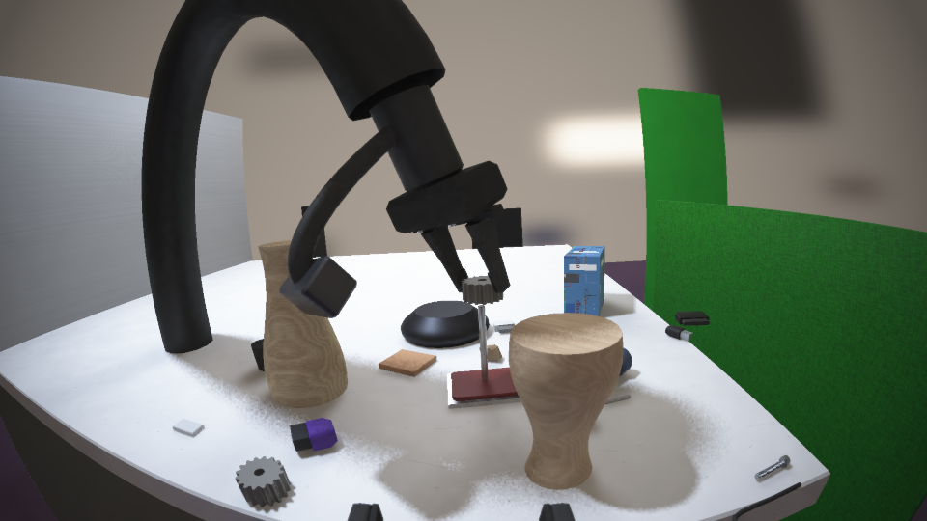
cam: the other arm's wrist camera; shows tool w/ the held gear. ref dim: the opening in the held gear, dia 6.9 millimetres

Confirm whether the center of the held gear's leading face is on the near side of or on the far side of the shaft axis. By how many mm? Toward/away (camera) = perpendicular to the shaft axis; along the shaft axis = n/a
Hard to tell from this view: probably between 5.0 mm to the near side and 6.0 mm to the far side. I'd look again from closer, or from another side.
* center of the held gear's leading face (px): [483, 298]
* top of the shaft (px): [481, 305]
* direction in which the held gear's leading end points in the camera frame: [0.06, 0.98, 0.16]
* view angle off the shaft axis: 73 deg
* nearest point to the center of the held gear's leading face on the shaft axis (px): [480, 298]
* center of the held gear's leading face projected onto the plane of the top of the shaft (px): [483, 306]
